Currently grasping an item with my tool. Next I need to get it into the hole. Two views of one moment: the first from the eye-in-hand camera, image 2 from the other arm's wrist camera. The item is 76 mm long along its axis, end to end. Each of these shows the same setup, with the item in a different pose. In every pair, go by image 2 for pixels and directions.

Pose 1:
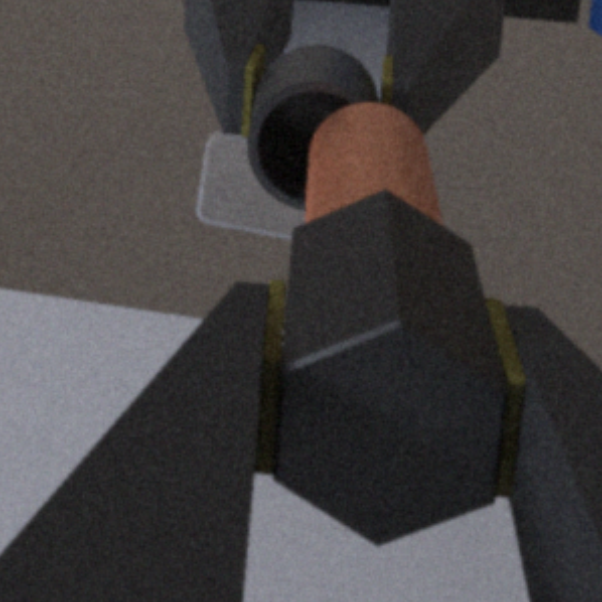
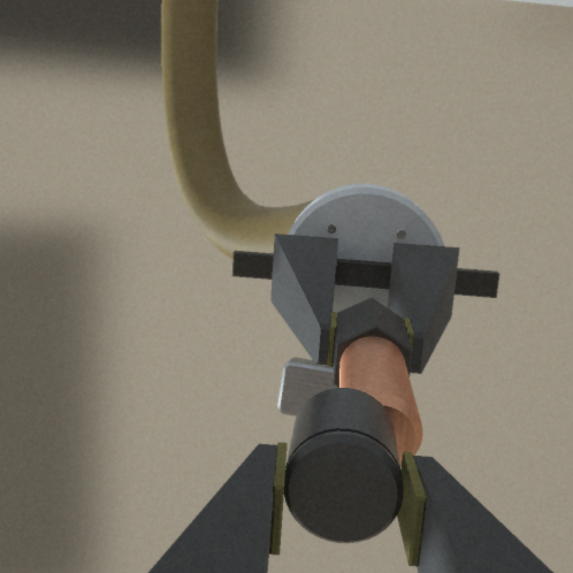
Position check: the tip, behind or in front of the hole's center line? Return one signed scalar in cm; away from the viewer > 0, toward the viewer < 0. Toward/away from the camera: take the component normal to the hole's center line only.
+0.15
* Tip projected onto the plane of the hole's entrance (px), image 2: [381, 441]
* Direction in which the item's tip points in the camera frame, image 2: [-0.09, 0.20, -0.97]
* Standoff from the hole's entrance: 0.23 cm

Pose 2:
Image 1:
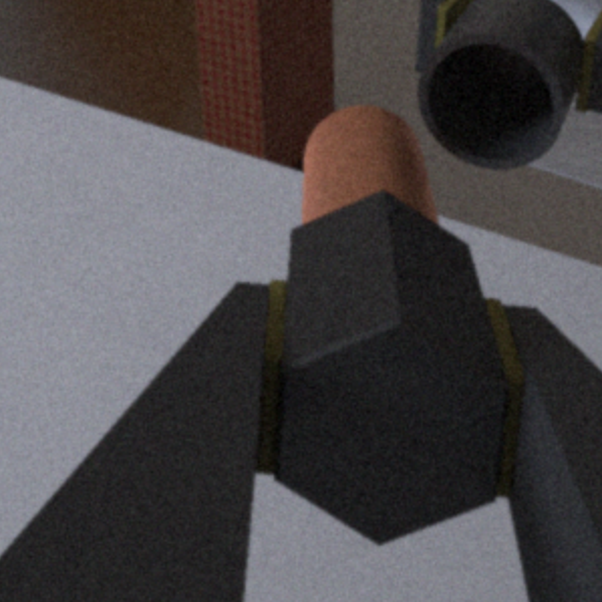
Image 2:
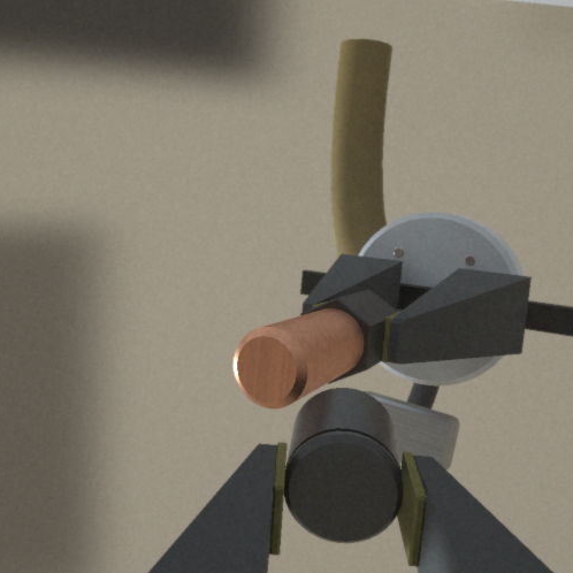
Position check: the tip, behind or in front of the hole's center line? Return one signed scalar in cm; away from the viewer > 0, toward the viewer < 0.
-1.13
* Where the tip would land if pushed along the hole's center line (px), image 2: [264, 374]
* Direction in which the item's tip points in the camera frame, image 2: [-0.43, 0.03, -0.90]
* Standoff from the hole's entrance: 0.30 cm

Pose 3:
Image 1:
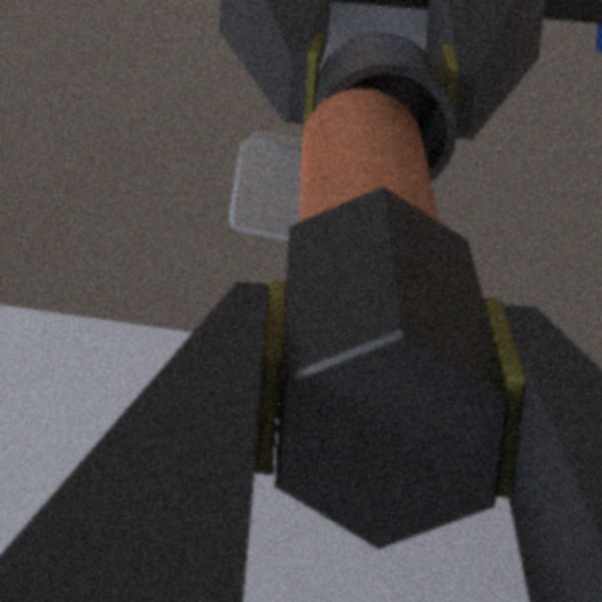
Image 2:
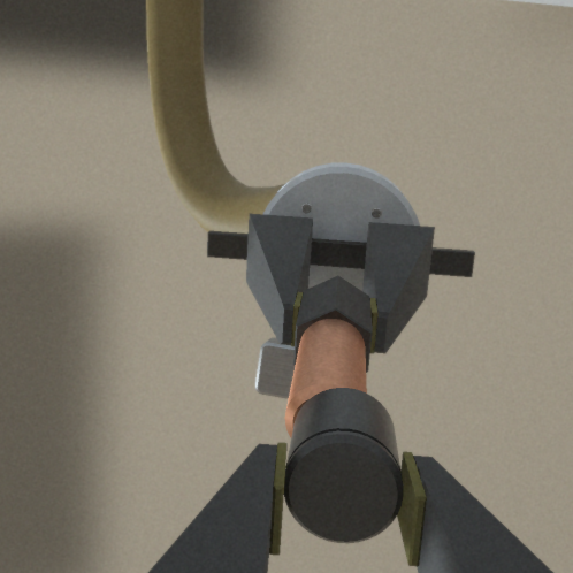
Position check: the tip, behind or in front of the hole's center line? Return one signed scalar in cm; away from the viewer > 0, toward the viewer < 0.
-0.14
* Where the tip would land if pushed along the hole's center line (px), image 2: [325, 428]
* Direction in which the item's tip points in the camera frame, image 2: [-0.11, 0.27, -0.96]
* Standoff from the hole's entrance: 0.14 cm

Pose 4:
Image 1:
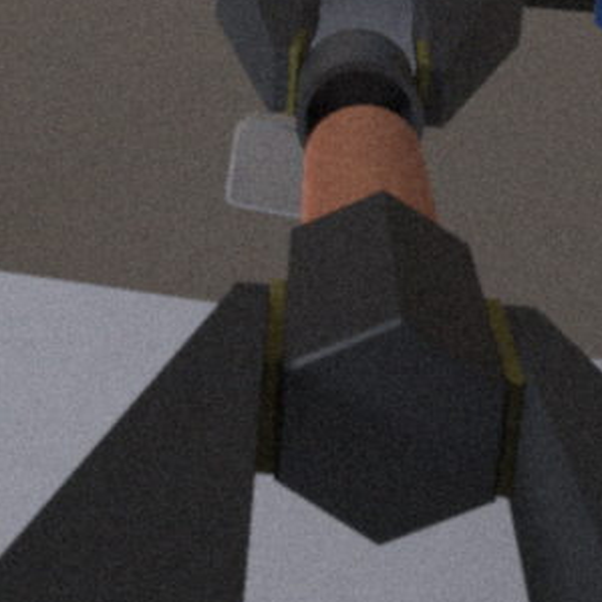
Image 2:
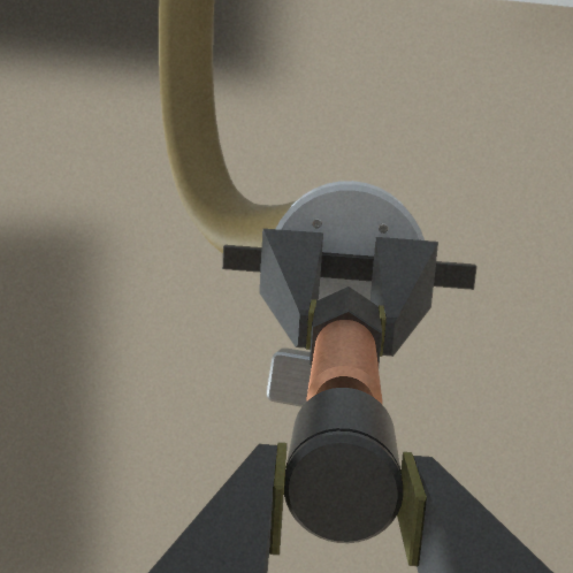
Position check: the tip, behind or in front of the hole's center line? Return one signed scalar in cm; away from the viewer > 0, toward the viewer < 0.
0.00
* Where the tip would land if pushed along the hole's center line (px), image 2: [343, 435]
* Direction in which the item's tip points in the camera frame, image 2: [-0.11, 0.19, -0.98]
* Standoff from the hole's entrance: 1.69 cm

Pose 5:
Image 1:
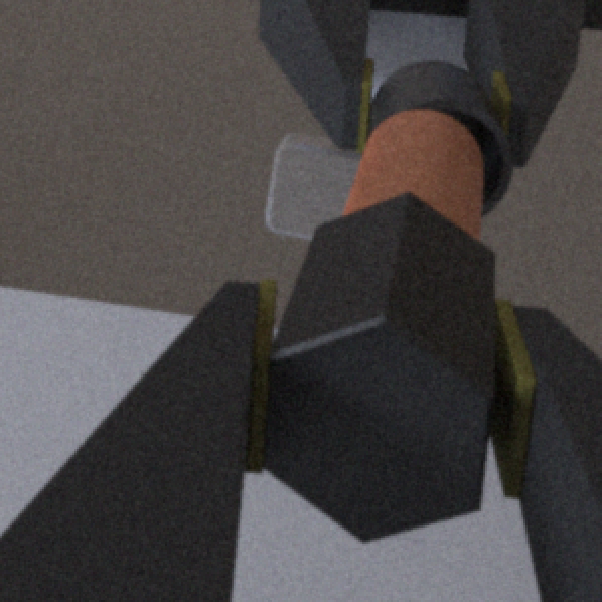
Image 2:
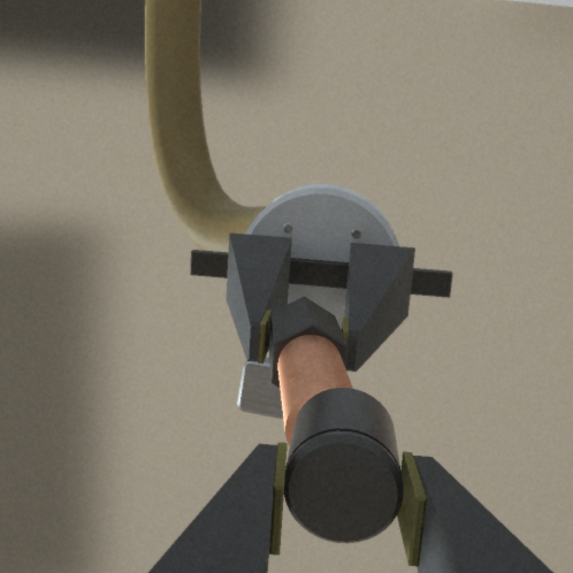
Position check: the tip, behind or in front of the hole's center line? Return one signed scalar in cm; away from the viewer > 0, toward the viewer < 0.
+0.18
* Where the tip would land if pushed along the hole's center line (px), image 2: [326, 441]
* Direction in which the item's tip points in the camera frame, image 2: [0.05, 0.21, -0.98]
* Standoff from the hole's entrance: 0.41 cm

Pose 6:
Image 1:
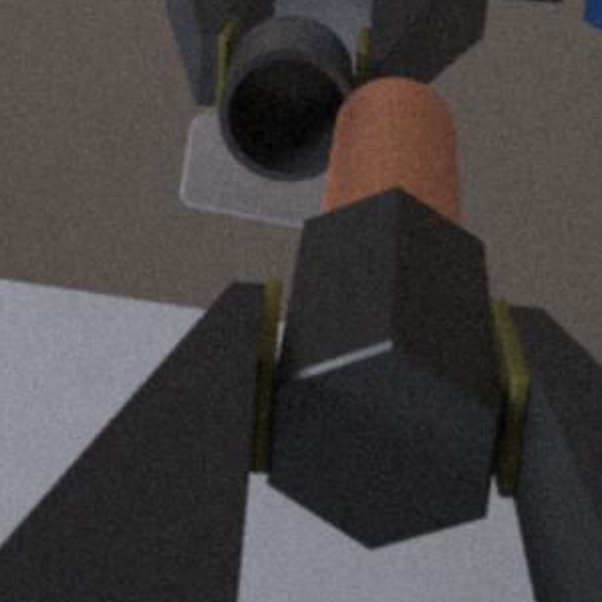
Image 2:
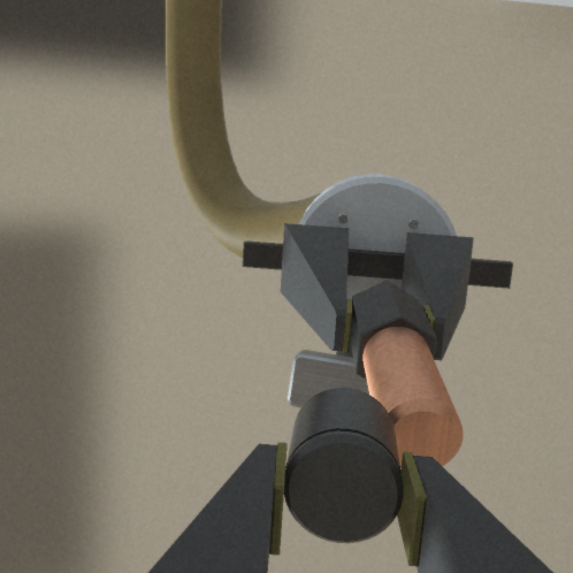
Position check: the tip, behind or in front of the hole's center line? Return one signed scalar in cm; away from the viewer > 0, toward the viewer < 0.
+0.33
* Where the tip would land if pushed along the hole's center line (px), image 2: [422, 443]
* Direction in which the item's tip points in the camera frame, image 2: [-0.04, 0.29, -0.96]
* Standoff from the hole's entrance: 0.11 cm
